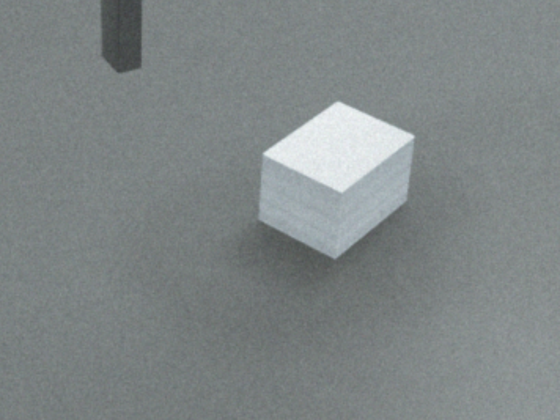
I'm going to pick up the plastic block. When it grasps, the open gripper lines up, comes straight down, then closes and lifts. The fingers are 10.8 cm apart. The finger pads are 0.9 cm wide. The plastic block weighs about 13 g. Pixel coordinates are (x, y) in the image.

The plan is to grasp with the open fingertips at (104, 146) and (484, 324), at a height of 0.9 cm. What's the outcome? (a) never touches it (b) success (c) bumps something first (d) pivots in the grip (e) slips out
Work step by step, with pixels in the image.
Way in: clear.
Between the pads: nothing. They close 0.4 cm to the side of it.
Answer: a
